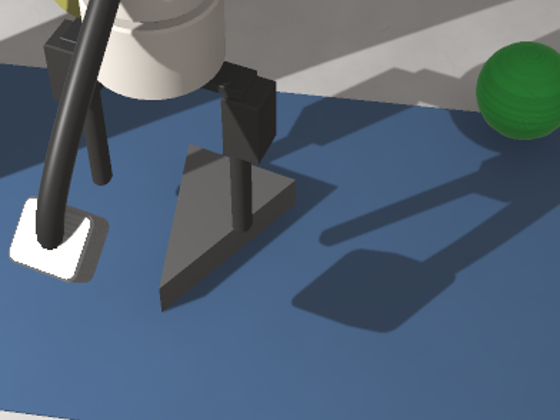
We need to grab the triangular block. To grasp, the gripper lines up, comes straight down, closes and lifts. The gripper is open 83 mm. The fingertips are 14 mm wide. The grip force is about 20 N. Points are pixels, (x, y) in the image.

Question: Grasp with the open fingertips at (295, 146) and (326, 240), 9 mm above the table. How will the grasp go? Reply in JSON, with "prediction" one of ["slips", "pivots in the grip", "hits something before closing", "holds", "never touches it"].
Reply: {"prediction": "never touches it"}
